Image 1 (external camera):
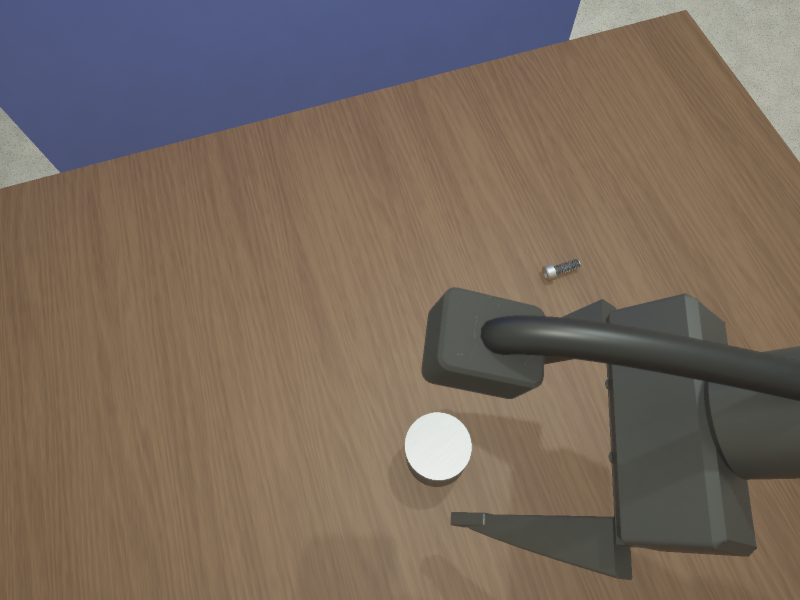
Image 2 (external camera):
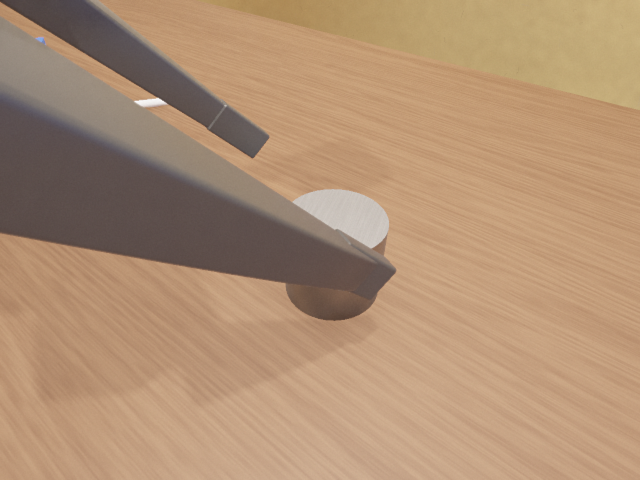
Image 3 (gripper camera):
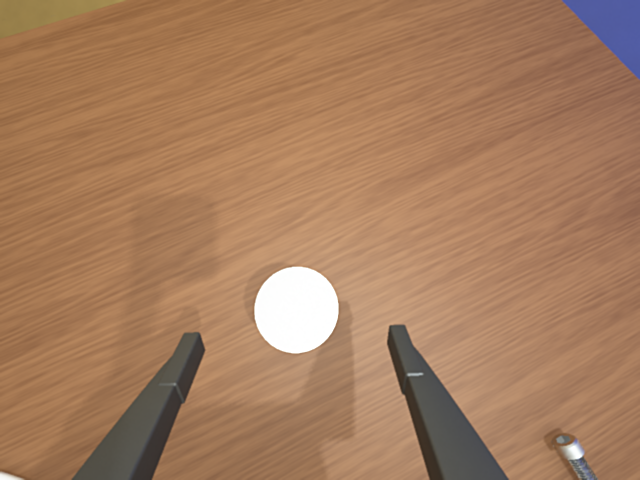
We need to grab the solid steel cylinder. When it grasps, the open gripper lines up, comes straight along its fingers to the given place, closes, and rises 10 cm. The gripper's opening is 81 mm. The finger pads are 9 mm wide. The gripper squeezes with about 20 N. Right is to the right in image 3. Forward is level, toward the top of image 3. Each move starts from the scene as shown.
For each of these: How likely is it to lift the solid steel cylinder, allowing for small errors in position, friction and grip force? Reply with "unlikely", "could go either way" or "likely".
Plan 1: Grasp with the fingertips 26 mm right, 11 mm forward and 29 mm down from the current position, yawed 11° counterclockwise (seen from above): unlikely
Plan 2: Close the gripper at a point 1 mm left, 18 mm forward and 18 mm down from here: likely
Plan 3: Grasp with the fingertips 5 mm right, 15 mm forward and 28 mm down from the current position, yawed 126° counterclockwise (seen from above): likely
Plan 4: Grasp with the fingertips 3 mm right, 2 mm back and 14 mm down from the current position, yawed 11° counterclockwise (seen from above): unlikely
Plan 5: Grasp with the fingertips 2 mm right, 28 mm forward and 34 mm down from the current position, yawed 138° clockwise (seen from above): could go either way
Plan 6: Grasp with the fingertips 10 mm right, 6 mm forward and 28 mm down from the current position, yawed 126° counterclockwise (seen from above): likely
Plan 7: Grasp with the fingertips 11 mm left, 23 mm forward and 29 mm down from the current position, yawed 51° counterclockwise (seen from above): likely
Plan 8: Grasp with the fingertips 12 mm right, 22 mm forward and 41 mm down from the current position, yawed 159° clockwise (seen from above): likely
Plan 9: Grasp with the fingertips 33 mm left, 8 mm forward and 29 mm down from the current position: unlikely
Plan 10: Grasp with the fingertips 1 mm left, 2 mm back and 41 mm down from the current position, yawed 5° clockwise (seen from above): unlikely
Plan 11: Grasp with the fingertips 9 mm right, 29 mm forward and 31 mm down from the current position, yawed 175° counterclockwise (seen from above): unlikely
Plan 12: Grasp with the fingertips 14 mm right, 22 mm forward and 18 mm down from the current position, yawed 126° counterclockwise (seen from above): unlikely
